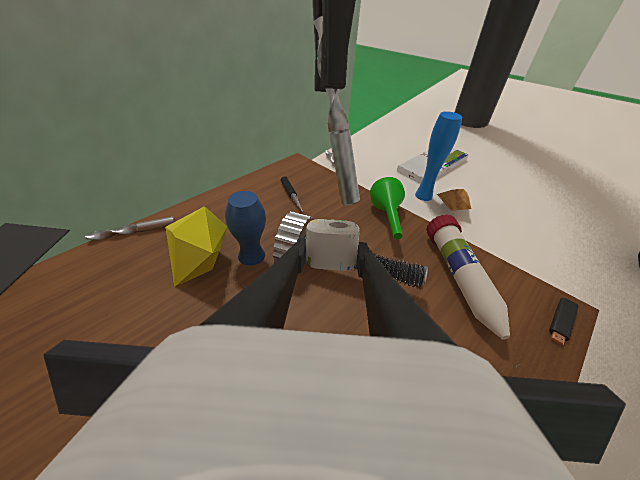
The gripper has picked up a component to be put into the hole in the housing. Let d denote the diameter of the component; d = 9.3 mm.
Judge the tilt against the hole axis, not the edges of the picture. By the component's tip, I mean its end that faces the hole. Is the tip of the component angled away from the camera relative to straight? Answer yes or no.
yes
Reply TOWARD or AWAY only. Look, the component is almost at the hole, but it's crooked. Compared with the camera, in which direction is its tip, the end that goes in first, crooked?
AWAY
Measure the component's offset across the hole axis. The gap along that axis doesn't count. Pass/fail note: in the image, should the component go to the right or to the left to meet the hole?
To the left
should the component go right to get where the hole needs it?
no
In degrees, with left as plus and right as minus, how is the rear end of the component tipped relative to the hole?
+13°
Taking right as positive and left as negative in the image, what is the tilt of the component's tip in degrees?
13°
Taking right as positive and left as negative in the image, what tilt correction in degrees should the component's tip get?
-13°
